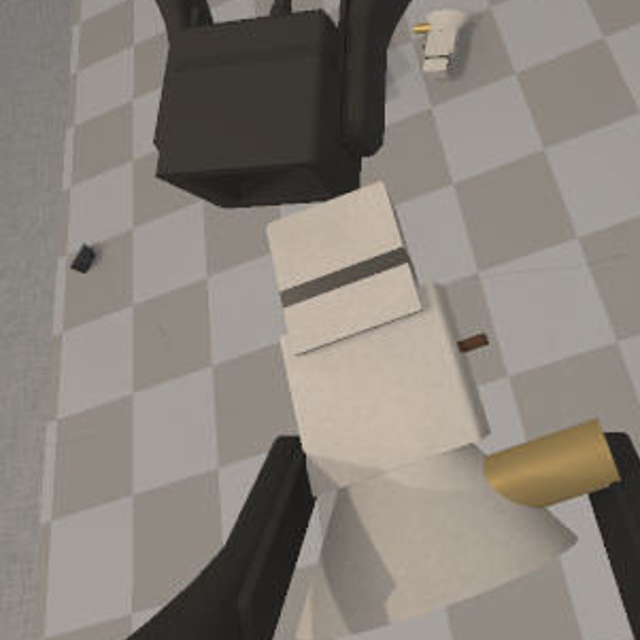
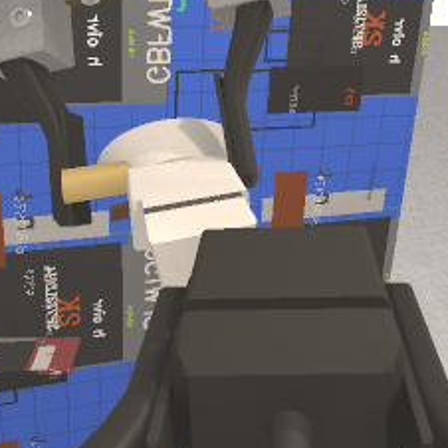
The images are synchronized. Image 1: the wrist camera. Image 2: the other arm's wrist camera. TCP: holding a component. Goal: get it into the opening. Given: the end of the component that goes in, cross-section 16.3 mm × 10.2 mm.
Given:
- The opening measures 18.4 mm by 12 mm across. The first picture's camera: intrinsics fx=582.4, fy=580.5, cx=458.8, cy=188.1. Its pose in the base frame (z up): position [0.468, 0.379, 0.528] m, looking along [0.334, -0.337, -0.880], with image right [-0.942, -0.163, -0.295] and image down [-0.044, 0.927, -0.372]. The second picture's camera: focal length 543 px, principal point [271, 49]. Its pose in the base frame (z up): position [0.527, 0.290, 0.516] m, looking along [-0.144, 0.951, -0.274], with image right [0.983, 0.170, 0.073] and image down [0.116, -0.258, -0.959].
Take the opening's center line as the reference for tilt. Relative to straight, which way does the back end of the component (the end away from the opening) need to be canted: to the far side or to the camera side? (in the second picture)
Camera side
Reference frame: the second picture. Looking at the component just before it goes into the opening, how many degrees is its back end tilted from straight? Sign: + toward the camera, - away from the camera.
-3°
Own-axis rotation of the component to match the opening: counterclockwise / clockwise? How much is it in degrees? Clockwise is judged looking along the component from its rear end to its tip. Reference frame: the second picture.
counterclockwise, 1°
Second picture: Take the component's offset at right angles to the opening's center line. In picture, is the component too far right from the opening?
No
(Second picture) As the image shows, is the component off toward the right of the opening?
No
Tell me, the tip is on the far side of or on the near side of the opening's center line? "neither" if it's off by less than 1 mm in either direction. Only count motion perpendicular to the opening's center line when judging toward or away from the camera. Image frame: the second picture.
far side
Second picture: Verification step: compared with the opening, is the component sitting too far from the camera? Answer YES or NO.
YES
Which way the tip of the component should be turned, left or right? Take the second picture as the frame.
It should be turned to the left.
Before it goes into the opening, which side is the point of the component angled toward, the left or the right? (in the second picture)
It's angled toward the right.
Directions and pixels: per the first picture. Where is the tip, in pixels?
[338, 212]
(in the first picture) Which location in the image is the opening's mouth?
[263, 188]
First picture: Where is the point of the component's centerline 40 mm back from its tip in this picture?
[423, 533]
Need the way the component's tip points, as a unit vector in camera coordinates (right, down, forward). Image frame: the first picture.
[-0.31, -0.89, 0.34]
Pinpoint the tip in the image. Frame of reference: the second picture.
[207, 263]
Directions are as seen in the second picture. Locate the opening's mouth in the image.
[285, 281]
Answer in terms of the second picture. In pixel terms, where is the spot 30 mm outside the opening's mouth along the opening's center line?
[282, 187]
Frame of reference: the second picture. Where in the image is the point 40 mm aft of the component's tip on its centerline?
[174, 165]
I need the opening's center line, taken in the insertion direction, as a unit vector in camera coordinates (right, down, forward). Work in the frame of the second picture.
[-0.01, 0.19, -0.98]
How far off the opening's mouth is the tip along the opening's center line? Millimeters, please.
4.4 mm
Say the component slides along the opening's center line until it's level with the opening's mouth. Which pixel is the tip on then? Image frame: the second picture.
[203, 281]
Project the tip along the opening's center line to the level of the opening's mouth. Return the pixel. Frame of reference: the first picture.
[340, 181]
